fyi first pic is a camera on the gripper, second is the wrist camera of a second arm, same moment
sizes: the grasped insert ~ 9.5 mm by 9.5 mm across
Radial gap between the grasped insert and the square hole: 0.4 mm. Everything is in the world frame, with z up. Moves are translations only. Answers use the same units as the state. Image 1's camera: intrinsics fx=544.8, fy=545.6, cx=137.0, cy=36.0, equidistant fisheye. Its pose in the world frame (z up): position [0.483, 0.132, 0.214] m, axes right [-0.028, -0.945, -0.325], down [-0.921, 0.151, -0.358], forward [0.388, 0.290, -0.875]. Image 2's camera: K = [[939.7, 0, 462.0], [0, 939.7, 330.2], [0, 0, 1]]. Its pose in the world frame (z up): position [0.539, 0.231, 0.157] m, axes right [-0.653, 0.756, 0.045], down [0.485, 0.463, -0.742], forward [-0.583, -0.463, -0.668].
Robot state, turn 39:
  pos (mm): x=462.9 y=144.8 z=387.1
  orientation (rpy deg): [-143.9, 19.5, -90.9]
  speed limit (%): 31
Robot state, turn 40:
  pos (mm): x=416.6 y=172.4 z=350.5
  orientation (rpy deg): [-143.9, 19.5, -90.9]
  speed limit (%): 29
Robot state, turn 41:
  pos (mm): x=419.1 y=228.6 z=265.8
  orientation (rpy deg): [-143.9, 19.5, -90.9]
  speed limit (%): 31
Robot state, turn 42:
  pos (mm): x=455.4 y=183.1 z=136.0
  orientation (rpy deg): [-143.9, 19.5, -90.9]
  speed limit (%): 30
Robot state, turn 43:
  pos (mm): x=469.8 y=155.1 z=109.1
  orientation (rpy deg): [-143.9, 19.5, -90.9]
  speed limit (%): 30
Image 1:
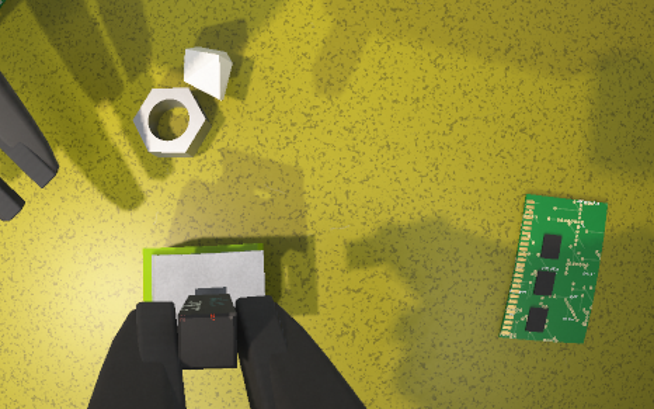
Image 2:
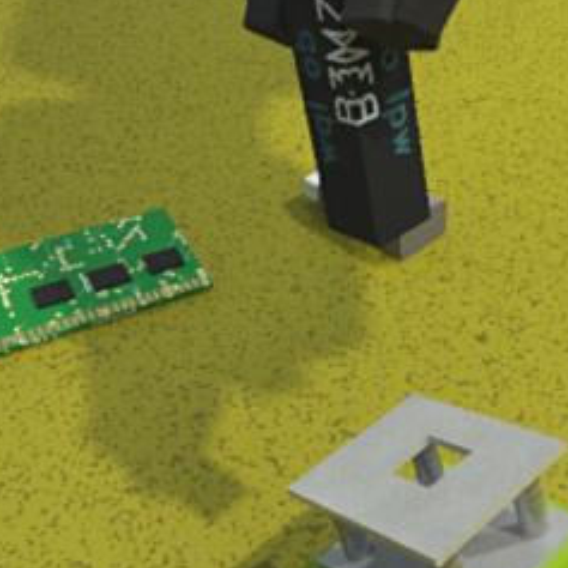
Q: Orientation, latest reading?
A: [-143.9, 19.5, -90.9]

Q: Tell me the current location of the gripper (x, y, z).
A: x=469.8 y=155.1 z=109.1

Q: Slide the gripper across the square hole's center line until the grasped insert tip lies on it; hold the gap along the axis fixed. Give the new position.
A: x=467.8 y=147.8 z=106.2
